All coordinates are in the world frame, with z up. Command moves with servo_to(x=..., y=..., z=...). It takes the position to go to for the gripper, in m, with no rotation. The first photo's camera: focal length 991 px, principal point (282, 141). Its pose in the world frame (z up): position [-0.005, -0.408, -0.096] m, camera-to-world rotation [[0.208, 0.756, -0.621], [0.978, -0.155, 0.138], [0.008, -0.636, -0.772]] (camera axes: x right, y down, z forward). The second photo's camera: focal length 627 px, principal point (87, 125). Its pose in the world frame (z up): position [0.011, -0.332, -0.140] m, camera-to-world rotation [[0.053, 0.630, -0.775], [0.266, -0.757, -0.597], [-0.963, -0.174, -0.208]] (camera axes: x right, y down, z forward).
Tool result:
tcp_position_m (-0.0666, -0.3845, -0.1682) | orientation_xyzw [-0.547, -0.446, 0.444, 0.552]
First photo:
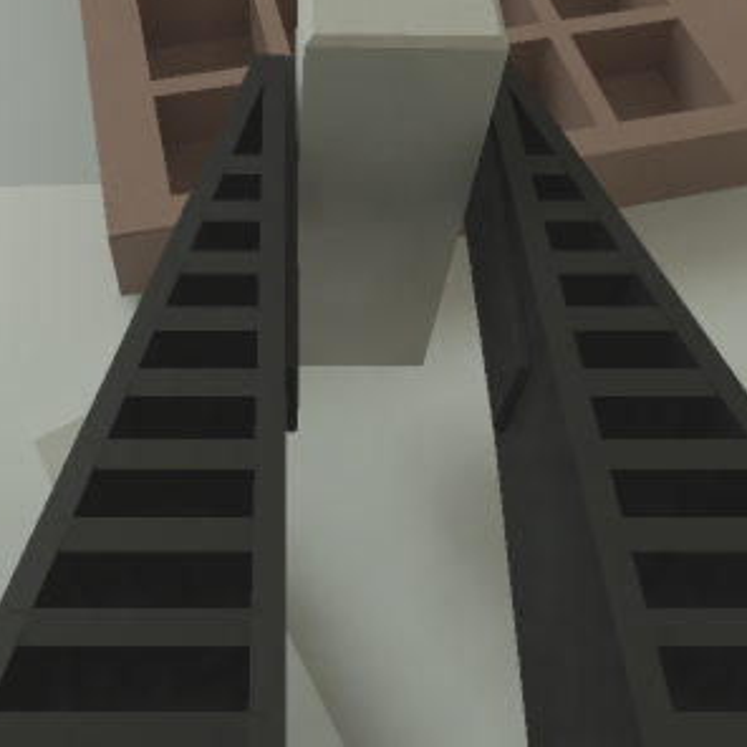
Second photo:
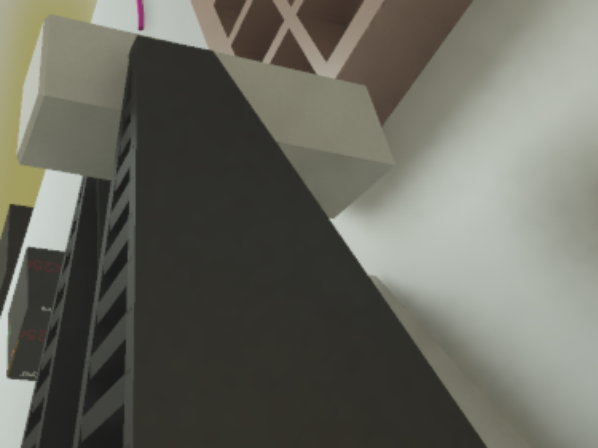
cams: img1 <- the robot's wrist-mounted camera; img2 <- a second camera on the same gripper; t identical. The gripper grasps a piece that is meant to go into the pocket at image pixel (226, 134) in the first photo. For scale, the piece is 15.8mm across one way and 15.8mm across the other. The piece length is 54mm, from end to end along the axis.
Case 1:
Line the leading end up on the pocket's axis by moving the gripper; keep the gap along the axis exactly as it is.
servo_to(x=-0.1001, y=-0.3945, z=-0.1682)
